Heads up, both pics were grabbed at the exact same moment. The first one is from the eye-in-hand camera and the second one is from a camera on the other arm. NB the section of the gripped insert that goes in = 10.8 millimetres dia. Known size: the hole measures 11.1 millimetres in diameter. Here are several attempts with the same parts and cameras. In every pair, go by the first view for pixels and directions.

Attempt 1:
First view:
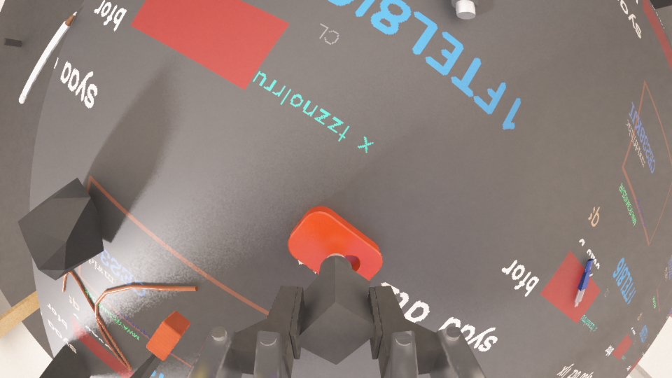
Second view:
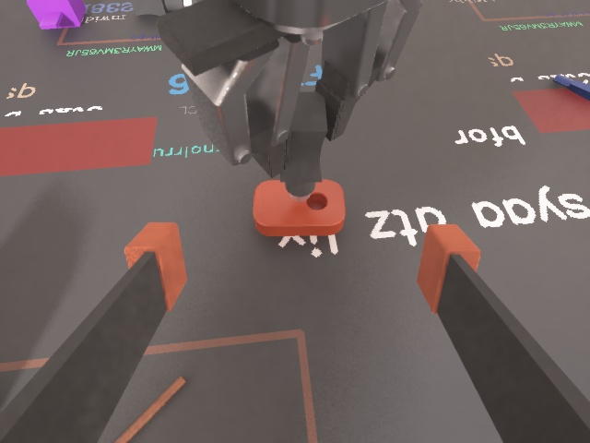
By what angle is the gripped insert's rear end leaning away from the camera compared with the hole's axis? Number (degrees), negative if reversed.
0.0

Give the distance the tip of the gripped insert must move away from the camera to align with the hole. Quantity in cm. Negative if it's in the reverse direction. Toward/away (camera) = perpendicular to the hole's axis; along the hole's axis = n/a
0.57

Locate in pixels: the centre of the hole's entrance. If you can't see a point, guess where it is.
(349, 264)

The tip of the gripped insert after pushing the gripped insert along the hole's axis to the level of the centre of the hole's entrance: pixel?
(335, 255)

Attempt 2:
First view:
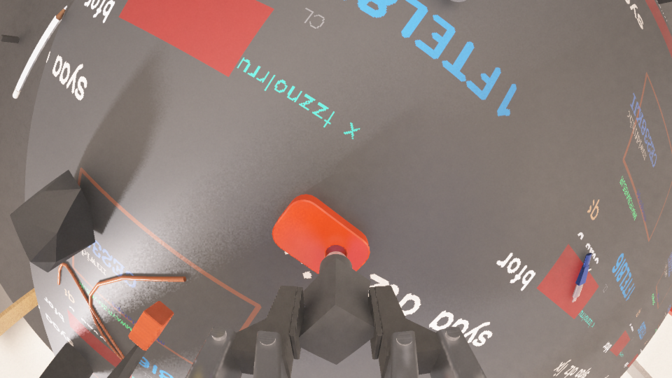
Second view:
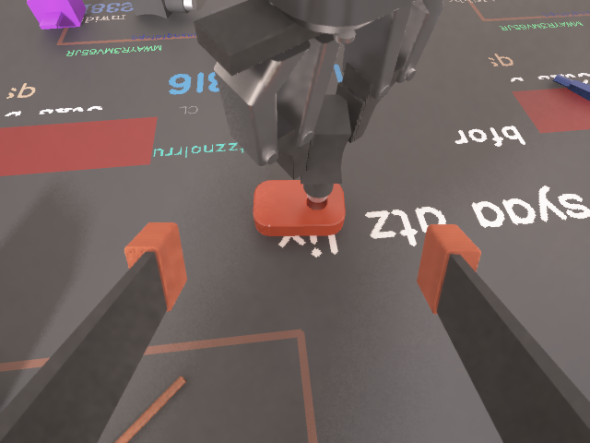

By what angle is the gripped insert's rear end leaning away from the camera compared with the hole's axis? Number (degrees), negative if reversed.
0.0

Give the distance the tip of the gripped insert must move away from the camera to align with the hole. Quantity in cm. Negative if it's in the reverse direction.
0.00

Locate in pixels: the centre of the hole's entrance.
(335, 255)

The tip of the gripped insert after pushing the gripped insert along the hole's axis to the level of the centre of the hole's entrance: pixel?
(335, 255)

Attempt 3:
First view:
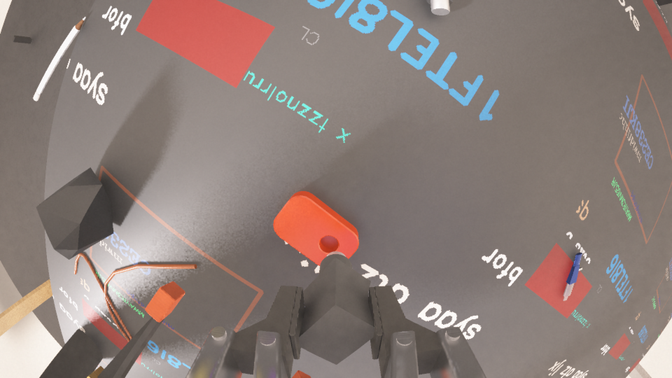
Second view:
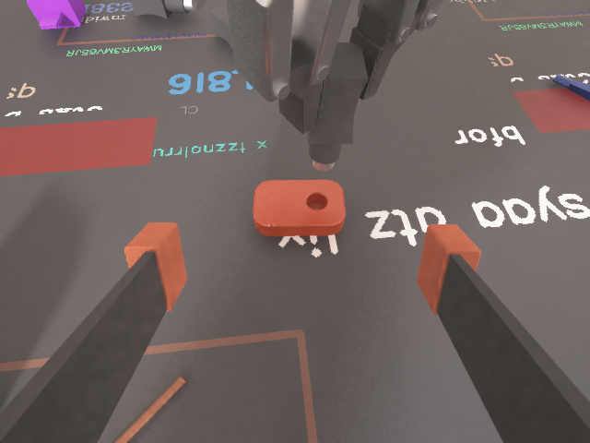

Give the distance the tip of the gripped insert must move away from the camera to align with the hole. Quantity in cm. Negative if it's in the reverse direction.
0.36

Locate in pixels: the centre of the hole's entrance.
(328, 244)

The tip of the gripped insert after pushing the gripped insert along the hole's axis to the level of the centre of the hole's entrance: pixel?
(337, 240)

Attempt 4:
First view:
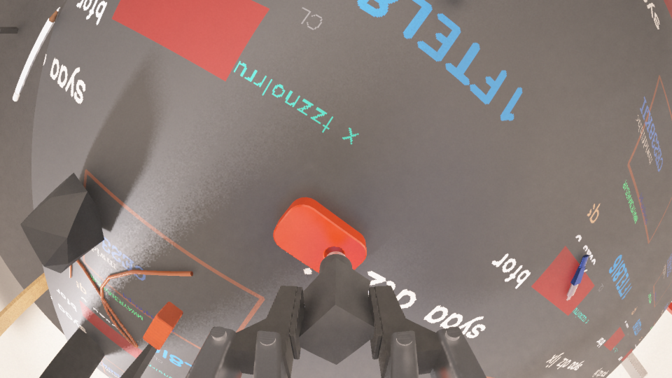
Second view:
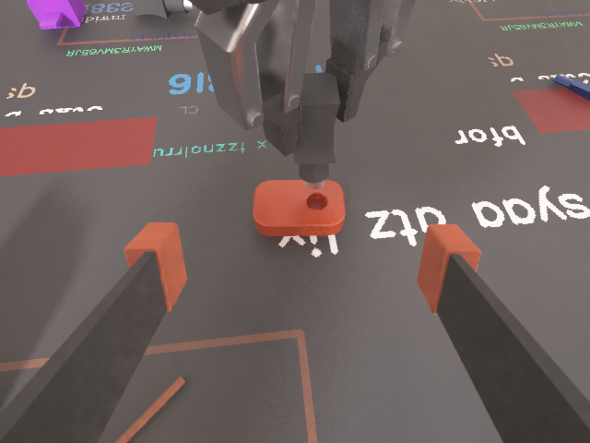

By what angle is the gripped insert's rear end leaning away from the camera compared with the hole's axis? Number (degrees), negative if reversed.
-5.8

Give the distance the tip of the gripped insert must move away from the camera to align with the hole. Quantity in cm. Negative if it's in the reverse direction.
0.44

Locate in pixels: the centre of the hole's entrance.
(334, 255)

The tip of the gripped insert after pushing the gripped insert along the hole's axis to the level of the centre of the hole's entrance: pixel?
(336, 248)

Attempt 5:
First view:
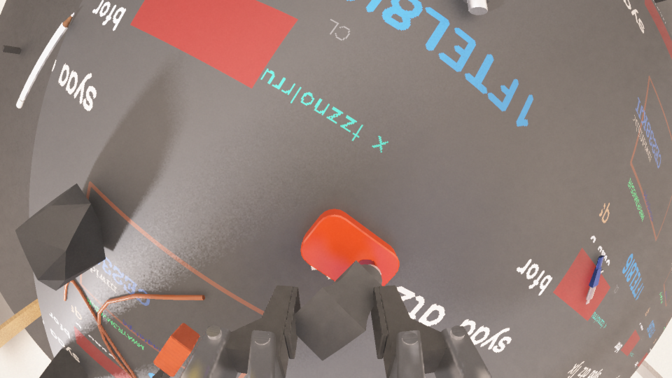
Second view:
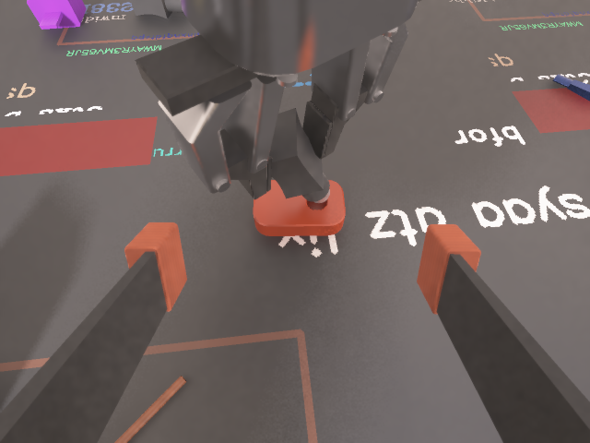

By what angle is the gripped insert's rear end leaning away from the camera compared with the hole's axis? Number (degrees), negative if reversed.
-14.4

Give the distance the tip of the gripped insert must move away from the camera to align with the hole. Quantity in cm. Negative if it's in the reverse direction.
-0.07

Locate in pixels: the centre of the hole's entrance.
(365, 269)

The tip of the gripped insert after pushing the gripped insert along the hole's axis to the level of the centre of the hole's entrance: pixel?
(369, 269)

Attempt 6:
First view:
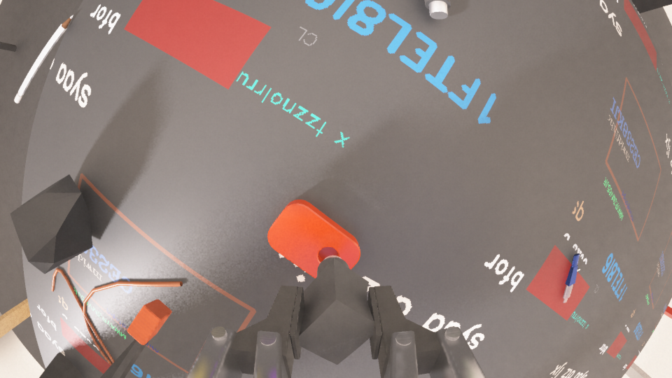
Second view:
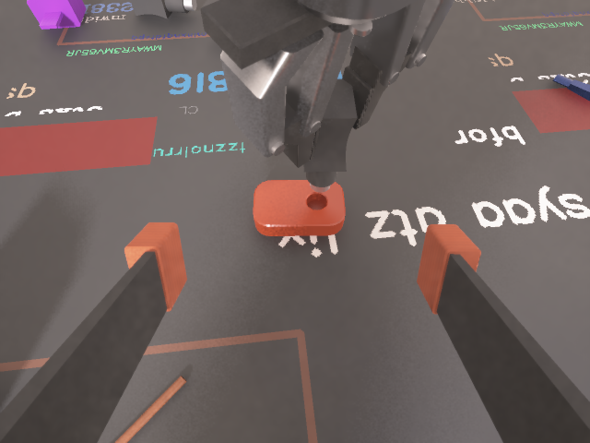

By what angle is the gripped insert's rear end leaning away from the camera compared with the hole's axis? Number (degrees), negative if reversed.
0.4

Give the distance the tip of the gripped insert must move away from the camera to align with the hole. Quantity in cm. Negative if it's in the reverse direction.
0.08

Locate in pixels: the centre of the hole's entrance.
(328, 256)

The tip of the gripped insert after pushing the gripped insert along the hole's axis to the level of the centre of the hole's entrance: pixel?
(332, 255)
